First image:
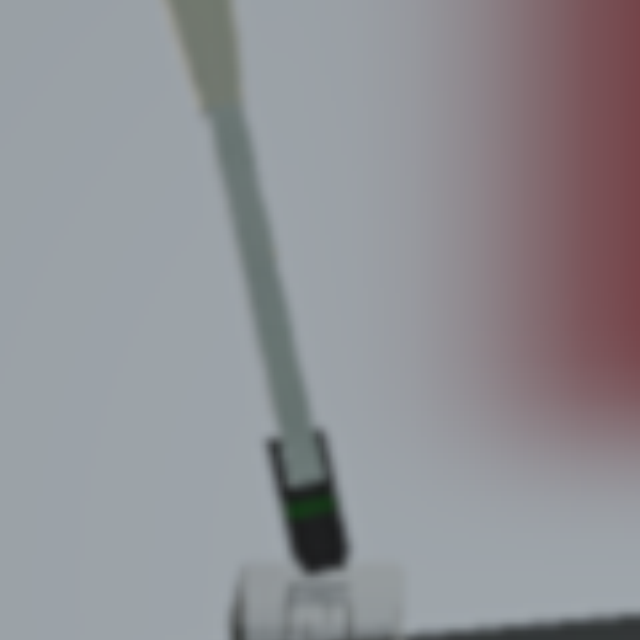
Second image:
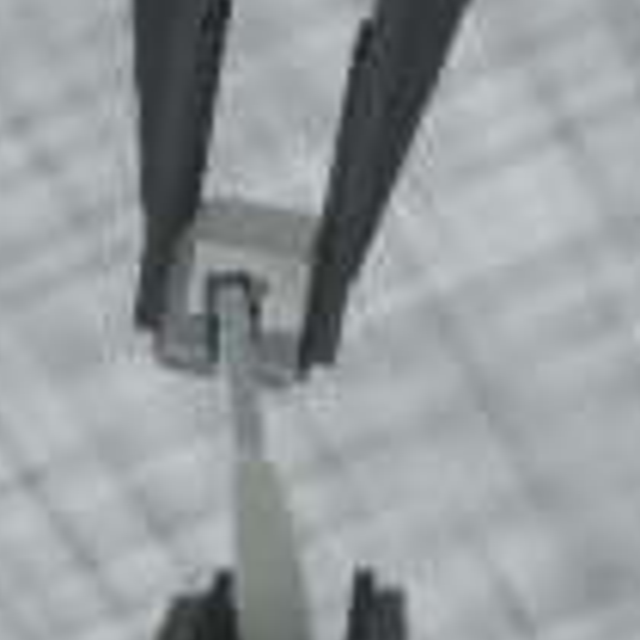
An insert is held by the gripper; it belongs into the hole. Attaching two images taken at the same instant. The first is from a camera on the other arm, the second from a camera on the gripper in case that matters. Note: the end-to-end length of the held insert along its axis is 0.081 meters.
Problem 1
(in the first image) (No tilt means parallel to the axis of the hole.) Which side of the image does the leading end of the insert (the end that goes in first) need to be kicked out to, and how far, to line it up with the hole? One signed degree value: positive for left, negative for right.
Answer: 10°
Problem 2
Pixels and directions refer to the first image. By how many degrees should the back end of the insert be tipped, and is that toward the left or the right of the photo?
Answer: 10°, toward the right.
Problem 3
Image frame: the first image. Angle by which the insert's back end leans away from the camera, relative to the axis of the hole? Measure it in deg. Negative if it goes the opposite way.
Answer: 16
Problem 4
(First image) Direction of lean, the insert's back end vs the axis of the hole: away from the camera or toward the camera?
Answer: away
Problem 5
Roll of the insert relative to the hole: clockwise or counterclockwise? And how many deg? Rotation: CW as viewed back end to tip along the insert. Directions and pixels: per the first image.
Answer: Unclear from this view: somewhere between 4 degrees clockwise and 28 degrees counterclockwise. A closer look or another angle would help.
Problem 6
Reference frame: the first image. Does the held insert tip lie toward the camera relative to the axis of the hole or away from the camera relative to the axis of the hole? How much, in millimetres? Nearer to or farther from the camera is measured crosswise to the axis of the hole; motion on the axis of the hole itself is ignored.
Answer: toward, 2.9 mm
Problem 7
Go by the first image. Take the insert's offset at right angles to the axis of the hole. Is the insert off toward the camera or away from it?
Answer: toward
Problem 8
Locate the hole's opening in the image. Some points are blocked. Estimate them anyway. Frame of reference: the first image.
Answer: (317, 593)
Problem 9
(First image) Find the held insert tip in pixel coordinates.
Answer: (324, 571)
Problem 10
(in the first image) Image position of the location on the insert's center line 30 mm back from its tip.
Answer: (223, 112)
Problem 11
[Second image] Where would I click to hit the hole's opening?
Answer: (232, 315)
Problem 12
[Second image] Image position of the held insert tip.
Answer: (226, 286)
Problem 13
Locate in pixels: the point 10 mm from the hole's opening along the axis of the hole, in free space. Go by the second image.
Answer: (220, 341)
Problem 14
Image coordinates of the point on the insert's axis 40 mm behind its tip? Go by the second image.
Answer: (261, 565)
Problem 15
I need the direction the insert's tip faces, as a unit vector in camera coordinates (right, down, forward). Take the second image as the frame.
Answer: [-0.20, -0.54, 0.82]
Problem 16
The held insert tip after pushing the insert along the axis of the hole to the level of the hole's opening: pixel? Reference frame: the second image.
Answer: (229, 280)
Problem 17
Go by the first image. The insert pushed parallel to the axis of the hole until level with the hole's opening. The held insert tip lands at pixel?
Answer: (326, 609)
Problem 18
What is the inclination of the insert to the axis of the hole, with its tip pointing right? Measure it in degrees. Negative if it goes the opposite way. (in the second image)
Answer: -8
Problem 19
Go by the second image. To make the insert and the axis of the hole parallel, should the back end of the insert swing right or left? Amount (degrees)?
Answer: left, 8 degrees
